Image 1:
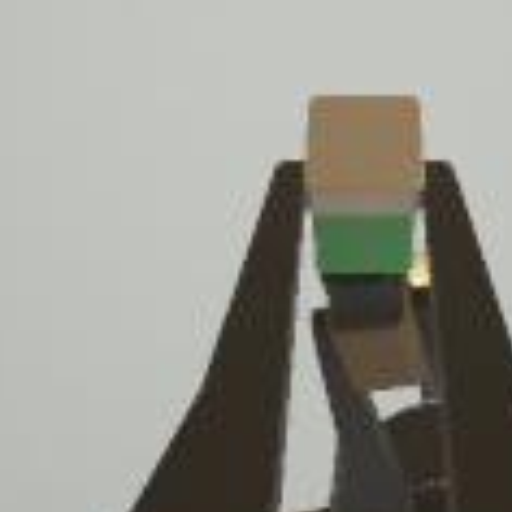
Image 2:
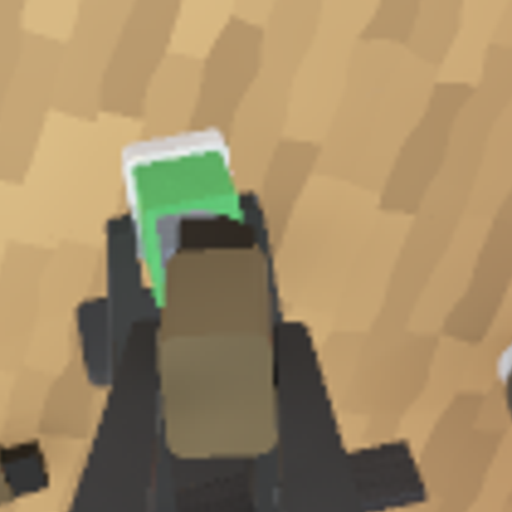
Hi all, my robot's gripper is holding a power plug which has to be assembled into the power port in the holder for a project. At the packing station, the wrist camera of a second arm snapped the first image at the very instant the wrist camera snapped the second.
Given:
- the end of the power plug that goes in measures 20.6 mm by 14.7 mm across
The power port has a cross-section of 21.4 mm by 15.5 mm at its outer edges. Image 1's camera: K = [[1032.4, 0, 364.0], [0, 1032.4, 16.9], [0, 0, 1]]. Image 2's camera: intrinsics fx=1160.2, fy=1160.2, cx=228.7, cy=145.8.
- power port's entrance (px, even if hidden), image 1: (364, 225)
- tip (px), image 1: (350, 245)
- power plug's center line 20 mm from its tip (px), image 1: (367, 293)
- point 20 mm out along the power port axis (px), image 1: (364, 289)
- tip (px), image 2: (220, 261)
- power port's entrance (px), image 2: (196, 251)
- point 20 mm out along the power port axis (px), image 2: (215, 311)
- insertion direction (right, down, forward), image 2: [-0.20, -0.52, 0.83]
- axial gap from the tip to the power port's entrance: 13.9 mm
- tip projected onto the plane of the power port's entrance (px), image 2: (207, 221)
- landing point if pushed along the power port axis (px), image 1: (350, 200)

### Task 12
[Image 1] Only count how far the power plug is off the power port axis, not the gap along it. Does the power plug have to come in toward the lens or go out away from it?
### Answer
in

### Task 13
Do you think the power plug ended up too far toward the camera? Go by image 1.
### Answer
No

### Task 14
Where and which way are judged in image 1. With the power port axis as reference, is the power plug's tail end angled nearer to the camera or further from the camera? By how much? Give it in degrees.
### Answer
9° further

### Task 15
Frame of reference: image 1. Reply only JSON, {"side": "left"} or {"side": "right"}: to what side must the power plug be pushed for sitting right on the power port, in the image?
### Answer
{"side": "right"}

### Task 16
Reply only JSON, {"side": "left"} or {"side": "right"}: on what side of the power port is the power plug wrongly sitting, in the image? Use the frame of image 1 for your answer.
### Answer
{"side": "left"}

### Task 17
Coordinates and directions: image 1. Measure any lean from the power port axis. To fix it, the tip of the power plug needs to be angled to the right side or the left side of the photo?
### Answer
It needs to be angled to the right side.

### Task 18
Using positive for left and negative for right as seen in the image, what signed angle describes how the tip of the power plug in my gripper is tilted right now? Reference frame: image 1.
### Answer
11°

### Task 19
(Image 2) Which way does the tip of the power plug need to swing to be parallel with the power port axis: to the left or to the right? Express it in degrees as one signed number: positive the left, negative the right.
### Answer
10

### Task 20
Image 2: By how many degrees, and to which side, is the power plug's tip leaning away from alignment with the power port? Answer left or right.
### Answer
10 degrees, right
